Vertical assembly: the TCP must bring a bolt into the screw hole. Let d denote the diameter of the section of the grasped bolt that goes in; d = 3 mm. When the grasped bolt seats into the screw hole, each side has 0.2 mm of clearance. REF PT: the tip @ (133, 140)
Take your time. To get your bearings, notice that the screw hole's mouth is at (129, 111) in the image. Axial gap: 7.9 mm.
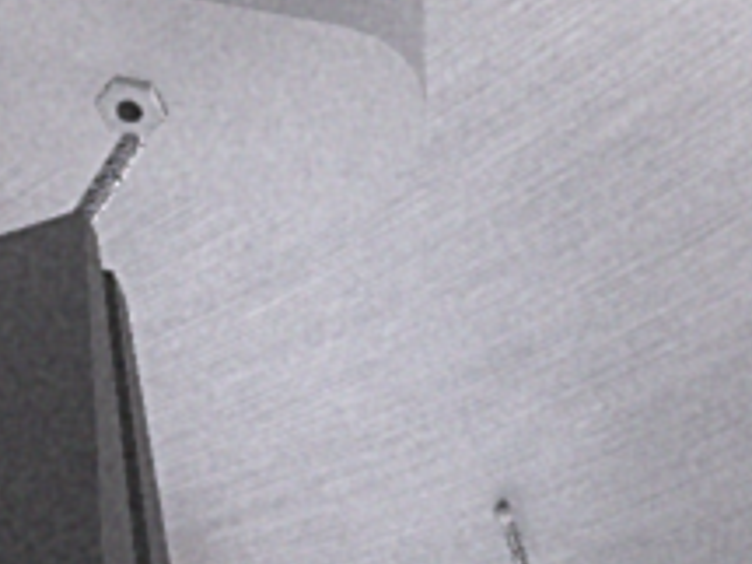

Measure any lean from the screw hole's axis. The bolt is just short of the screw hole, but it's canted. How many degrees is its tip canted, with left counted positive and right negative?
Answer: -7°
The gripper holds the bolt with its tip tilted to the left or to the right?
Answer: The tip is tilted to the right.
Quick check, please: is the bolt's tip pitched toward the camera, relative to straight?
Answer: Yes
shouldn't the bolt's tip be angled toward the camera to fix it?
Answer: no
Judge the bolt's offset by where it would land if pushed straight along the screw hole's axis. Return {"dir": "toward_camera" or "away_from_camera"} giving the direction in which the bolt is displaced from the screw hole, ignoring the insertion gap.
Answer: {"dir": "toward_camera"}
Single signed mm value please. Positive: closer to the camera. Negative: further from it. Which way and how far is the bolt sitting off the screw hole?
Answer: 2.3
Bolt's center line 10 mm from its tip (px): (94, 200)
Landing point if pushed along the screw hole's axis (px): (149, 103)
